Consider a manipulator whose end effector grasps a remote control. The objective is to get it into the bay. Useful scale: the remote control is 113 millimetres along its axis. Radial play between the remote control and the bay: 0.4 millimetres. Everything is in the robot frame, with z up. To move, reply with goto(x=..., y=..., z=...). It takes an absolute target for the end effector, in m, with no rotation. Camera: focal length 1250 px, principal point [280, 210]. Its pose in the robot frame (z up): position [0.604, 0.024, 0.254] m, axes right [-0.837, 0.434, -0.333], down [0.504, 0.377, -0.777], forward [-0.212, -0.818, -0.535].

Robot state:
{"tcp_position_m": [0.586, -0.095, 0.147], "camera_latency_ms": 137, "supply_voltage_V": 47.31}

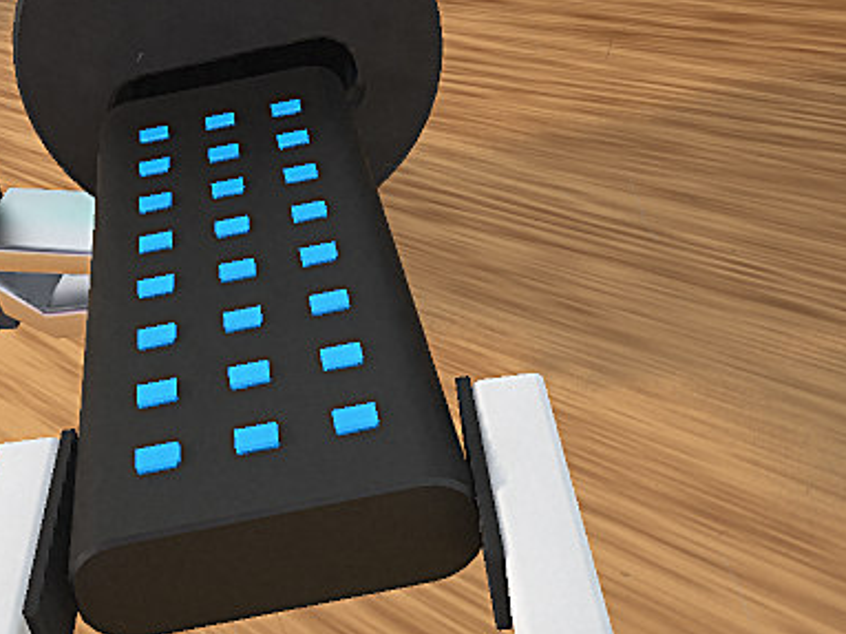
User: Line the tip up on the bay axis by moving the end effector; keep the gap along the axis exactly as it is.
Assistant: goto(x=0.583, y=-0.094, z=0.149)
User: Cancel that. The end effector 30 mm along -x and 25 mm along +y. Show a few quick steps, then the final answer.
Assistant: Now at [0.586, -0.095, 0.147]
Move by [-0.030, 0.025, 0.000]
x: 0.586 - 0.030 = 0.556
y: -0.095 + 0.025 = -0.070
z: 0.147 + 0.000 = 0.147
Answer: goto(x=0.556, y=-0.070, z=0.147)
